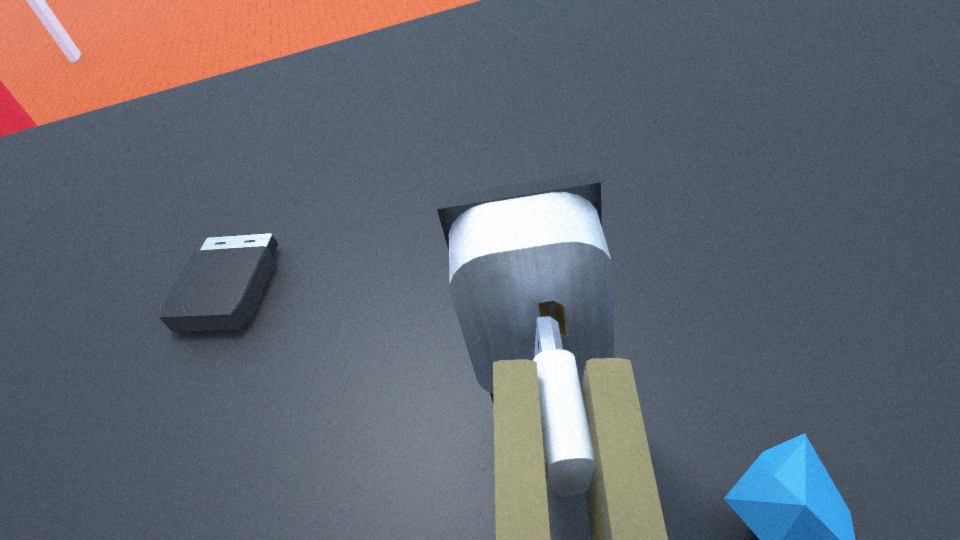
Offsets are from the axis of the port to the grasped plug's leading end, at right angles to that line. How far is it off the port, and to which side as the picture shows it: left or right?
2.1 mm to the left
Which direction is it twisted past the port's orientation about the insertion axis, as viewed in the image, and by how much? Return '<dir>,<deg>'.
clockwise,8
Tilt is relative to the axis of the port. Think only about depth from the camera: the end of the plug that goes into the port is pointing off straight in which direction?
Toward the camera
